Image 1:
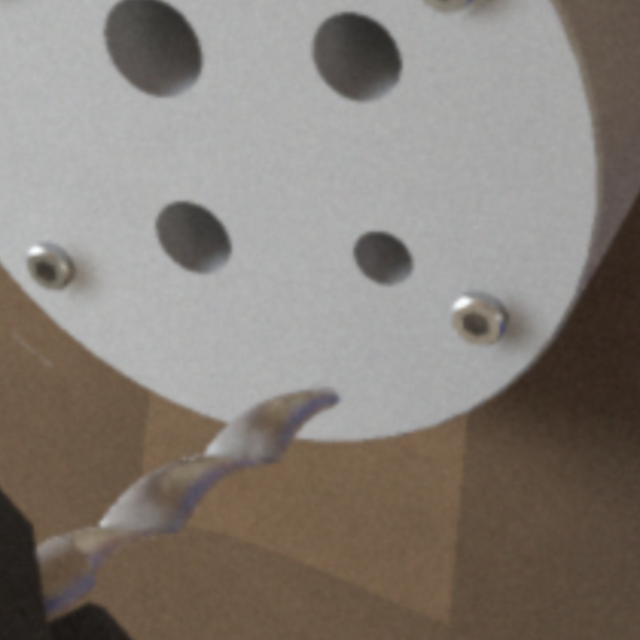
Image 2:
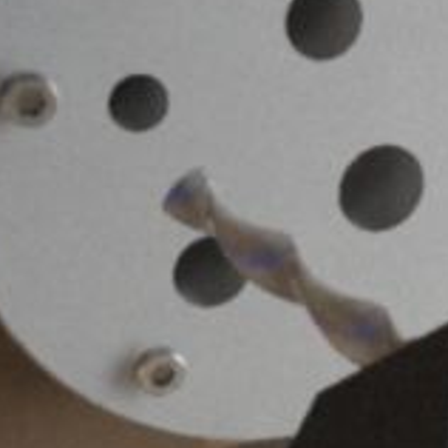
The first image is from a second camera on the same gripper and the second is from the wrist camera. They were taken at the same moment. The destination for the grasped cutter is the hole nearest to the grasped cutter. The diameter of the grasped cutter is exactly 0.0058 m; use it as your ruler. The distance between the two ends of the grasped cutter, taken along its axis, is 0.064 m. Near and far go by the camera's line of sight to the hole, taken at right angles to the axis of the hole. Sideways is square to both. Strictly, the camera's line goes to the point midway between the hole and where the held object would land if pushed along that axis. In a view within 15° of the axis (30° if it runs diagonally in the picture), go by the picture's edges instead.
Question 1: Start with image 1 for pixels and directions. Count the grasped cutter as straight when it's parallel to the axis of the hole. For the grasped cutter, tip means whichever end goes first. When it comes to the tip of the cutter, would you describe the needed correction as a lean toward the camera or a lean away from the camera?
Toward
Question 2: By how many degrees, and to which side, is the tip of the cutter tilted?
15° to the right
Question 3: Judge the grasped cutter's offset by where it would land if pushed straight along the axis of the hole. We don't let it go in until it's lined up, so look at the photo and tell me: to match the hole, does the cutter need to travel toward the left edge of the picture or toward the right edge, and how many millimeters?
Toward the left edge, 2.7 mm
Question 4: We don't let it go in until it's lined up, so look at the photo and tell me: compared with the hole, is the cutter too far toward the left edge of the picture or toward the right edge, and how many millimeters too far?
Toward the right edge, 2.7 mm
